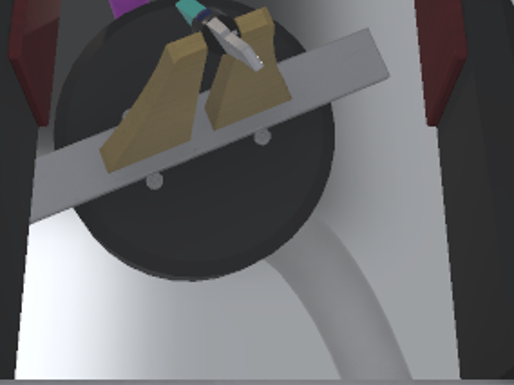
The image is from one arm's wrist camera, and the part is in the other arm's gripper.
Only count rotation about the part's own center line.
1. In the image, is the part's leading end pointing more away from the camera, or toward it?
toward

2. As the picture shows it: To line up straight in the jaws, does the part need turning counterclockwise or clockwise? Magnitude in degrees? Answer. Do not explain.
clockwise, 17°
